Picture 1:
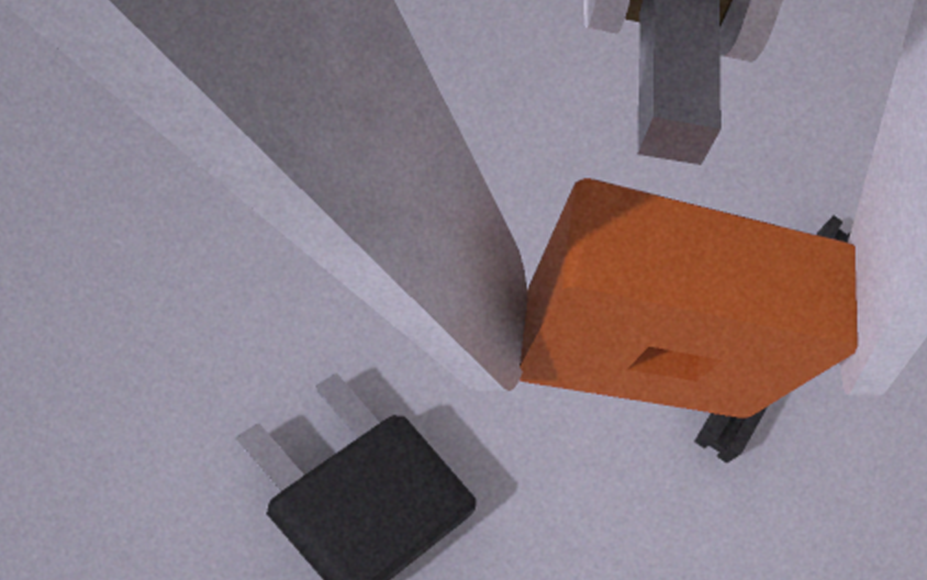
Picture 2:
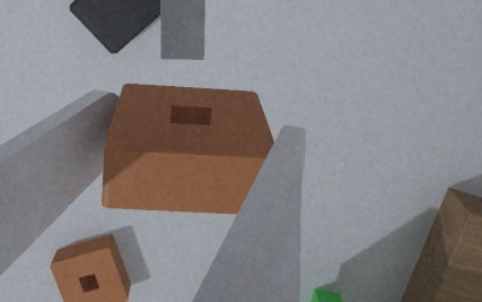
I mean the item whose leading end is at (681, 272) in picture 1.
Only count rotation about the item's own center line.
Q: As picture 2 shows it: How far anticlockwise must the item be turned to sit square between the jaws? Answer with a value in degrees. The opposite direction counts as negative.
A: -22
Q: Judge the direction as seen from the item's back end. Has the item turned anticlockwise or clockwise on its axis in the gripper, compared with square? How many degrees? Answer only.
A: Clockwise, 22°
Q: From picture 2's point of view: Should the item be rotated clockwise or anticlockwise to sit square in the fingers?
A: Clockwise
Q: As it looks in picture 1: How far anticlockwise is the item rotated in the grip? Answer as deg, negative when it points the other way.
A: -22
